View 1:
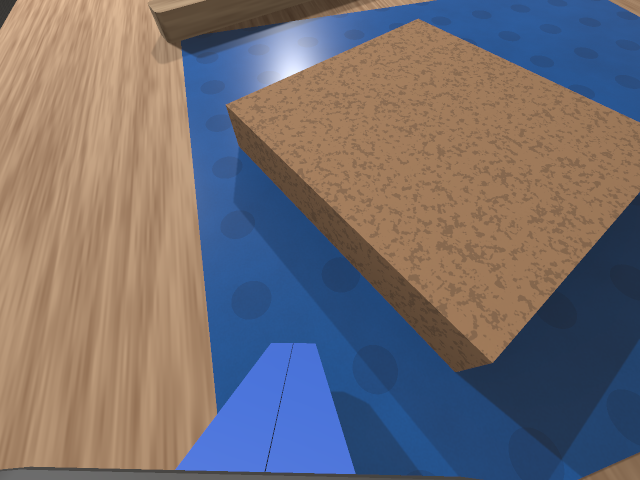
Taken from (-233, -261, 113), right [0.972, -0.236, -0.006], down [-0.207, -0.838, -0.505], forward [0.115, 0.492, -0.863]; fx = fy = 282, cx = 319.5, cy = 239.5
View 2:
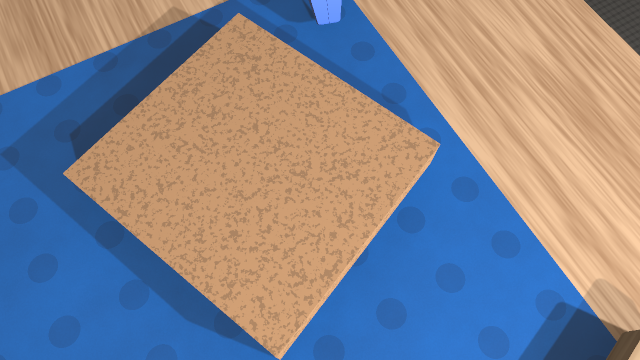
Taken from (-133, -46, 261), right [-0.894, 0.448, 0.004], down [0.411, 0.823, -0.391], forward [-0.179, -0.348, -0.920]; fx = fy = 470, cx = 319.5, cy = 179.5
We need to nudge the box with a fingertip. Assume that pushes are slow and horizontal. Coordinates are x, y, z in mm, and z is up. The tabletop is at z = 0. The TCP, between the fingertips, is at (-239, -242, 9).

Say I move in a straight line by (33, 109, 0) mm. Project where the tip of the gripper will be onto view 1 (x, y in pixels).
(314, 130)

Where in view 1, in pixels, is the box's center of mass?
(431, 144)

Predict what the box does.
It slides, and turns clockwise by about 20° (seen from above).

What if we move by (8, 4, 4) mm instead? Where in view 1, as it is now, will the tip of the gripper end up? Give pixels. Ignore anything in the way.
(314, 329)

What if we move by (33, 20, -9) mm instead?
(362, 284)

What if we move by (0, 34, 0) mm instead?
(278, 263)

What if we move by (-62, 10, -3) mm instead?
(115, 365)
